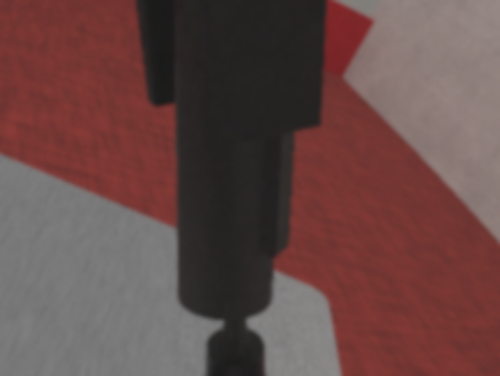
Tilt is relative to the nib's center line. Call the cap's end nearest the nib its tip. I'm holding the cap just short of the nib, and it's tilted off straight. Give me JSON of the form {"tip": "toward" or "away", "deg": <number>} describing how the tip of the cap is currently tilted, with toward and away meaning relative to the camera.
{"tip": "toward", "deg": 12}
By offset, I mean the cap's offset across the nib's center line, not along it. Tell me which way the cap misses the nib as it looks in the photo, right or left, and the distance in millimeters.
Left, 2 millimeters
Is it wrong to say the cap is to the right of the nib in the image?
Yes
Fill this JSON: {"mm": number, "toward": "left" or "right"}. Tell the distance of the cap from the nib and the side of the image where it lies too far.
{"mm": 2, "toward": "left"}
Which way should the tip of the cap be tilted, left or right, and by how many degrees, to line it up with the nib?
Right, 2 degrees
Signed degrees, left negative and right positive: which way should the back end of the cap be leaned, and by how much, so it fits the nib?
-2°
